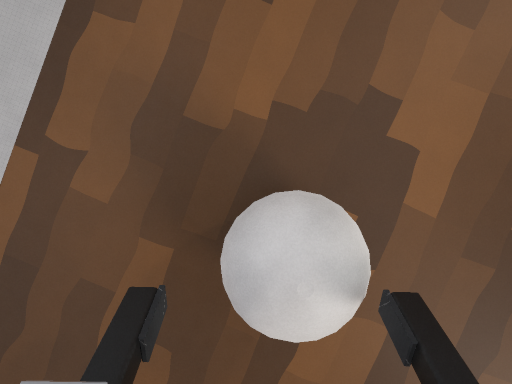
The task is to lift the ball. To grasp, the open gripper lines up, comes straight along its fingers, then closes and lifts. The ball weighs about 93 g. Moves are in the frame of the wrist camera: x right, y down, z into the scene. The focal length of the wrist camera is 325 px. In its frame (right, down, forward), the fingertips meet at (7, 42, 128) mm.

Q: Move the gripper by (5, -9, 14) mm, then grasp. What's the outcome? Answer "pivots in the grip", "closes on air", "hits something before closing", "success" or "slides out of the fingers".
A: success
